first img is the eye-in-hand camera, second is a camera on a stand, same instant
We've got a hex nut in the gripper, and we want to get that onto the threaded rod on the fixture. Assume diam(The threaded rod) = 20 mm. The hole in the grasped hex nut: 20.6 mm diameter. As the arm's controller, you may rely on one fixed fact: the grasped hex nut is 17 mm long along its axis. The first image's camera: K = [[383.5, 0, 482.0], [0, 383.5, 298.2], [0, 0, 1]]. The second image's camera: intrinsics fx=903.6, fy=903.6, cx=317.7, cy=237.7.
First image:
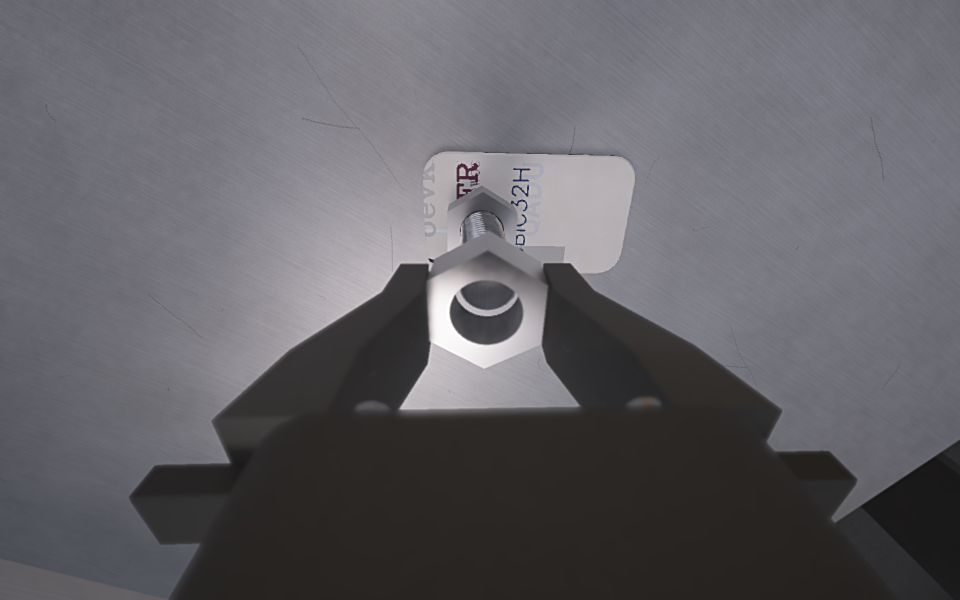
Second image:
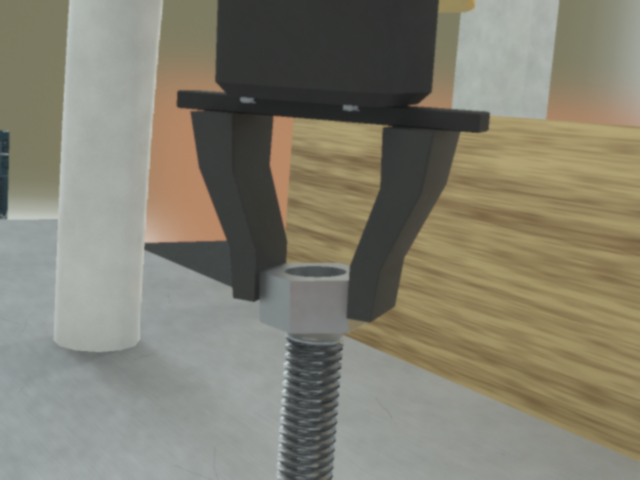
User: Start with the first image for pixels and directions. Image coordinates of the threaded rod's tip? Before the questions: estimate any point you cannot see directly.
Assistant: (488, 284)

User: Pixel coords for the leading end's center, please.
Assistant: (486, 287)

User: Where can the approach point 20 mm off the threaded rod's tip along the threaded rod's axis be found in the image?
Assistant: (491, 314)

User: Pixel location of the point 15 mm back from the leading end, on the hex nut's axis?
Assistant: (486, 310)

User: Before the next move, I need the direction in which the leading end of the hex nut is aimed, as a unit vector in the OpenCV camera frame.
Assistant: [0.03, -0.46, 0.89]

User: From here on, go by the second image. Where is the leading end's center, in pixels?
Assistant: (315, 321)

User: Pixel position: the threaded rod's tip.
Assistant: (315, 333)

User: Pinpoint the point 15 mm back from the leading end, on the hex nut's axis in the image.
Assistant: (315, 277)

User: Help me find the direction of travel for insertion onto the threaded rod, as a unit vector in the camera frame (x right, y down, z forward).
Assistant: [-0.08, 0.99, 0.15]

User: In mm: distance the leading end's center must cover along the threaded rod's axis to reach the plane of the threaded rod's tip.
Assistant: 3.6 mm

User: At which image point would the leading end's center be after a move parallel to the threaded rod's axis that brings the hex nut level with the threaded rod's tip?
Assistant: (314, 332)

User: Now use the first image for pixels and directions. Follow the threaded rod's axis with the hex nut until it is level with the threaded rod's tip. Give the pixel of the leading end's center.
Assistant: (486, 282)

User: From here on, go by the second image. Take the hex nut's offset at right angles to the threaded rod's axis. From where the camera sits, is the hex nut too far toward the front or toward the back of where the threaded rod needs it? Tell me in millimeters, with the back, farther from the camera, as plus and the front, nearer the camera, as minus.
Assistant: +0.9 mm

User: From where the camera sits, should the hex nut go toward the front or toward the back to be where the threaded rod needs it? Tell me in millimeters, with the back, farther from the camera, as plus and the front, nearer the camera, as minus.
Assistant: -0.9 mm

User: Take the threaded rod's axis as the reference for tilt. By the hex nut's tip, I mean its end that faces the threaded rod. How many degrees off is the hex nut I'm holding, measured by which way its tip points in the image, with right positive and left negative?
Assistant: 4°

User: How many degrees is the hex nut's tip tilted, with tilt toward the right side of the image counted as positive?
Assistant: 4°

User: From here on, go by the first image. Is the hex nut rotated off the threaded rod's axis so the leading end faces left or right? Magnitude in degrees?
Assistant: right, 4°
